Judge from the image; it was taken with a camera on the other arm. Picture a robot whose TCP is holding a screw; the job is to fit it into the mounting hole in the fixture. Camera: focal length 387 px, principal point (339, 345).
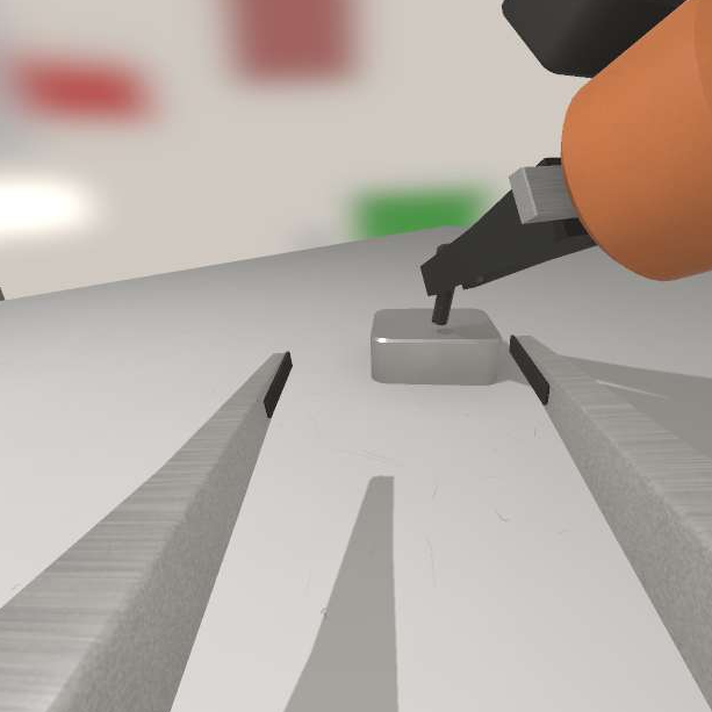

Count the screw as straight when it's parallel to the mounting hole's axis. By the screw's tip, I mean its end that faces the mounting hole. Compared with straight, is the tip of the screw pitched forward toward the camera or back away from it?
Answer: The tip is pitched back away from the camera.
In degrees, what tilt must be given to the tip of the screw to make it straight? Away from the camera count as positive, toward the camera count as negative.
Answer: -9°
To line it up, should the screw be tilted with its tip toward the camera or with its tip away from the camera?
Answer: Tilt it 9° with its tip toward the camera.
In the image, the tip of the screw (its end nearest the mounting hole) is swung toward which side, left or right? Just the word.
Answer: left
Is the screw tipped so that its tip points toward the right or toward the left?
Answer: Its tip points toward the left.
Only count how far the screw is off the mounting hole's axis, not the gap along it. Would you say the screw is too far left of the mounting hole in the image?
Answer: Yes
